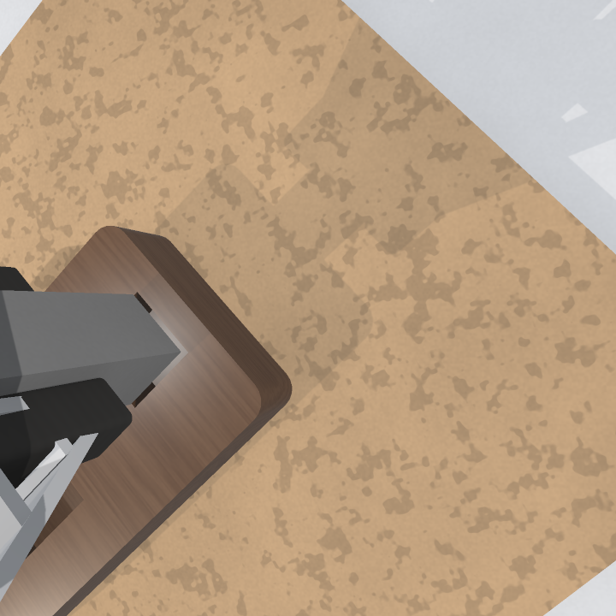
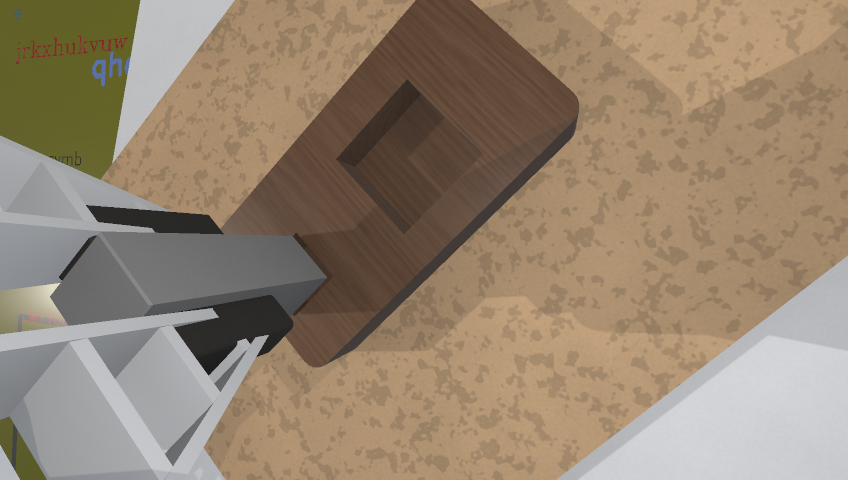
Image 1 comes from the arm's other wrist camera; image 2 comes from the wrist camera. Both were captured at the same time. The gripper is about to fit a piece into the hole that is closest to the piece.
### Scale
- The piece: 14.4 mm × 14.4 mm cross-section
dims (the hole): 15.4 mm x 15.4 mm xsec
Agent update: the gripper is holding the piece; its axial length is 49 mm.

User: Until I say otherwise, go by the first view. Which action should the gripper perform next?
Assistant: It's lined up and straight, so slide it straight in.
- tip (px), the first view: (133, 349)
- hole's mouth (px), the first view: (136, 349)
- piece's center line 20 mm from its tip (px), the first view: (57, 358)
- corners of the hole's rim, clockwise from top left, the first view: (137, 291), (188, 352), (134, 407), (86, 347)
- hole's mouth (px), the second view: (295, 274)
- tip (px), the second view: (292, 275)
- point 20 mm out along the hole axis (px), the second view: (241, 281)
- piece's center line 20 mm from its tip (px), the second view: (237, 282)
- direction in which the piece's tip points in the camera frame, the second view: [0.28, 0.00, 0.96]
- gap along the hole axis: 0.0012 m
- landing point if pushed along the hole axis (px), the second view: (295, 275)
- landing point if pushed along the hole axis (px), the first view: (136, 348)
